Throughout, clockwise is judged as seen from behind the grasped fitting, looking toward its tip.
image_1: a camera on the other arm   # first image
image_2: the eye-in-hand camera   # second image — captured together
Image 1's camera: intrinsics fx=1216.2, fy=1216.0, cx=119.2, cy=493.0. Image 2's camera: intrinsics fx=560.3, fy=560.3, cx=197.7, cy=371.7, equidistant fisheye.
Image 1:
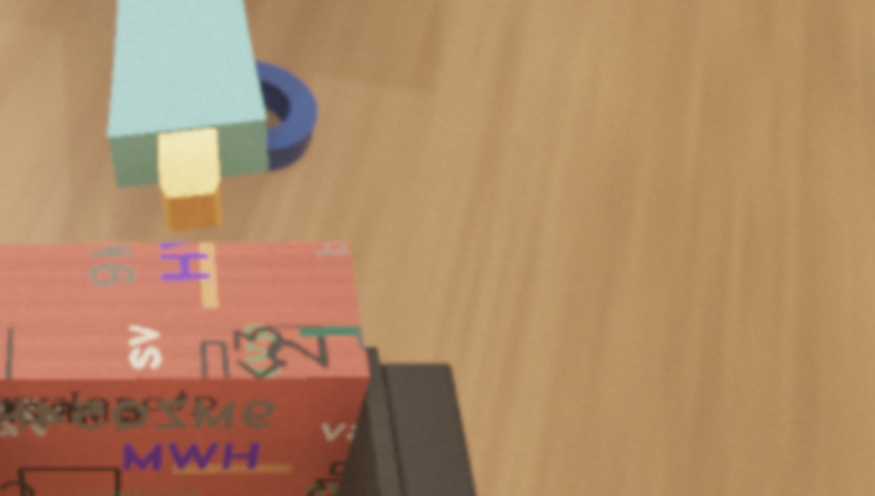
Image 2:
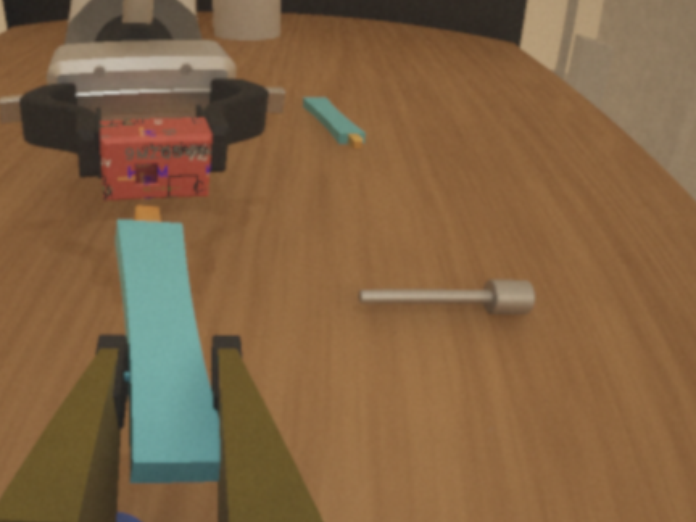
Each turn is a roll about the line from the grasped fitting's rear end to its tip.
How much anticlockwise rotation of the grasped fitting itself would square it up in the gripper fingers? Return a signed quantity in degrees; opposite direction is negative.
+10
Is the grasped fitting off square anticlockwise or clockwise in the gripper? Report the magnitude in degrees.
10 degrees clockwise
